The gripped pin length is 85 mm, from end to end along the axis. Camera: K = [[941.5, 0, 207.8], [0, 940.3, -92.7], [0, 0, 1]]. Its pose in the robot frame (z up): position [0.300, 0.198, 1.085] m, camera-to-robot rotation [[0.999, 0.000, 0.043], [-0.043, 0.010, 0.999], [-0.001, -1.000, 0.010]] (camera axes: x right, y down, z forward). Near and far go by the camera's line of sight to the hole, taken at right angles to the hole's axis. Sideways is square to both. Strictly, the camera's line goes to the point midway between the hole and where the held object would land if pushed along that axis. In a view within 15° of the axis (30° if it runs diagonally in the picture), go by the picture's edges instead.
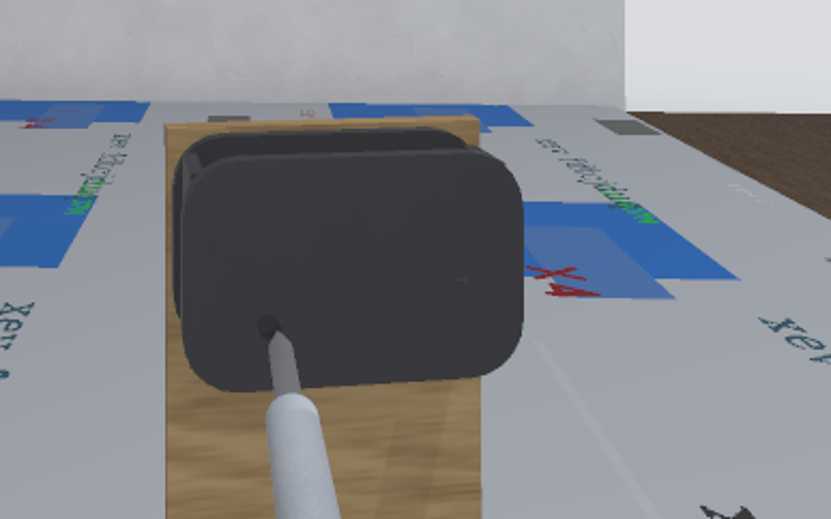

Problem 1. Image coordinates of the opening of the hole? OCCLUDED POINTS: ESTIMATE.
(268, 327)

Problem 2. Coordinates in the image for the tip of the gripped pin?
(277, 332)

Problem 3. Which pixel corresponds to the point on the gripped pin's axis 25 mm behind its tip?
(288, 397)

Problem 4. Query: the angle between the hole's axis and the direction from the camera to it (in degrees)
26

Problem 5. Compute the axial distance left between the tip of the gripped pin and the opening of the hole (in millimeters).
3

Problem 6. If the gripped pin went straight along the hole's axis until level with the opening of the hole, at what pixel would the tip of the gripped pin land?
(274, 325)

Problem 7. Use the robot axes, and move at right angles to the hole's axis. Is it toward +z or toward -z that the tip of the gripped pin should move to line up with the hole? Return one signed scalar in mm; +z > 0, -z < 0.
0

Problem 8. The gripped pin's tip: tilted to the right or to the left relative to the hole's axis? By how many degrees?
7° right

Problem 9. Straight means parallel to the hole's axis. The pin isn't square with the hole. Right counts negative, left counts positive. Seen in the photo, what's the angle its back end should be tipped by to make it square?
-7°

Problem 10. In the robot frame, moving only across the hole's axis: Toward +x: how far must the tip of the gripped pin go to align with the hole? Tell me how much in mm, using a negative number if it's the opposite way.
-1

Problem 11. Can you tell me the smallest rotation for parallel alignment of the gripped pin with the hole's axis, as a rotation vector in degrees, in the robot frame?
[-1, 0, 7]

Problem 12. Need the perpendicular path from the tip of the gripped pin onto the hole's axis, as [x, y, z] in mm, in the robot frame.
[-1.2, -0.1, -0.3]
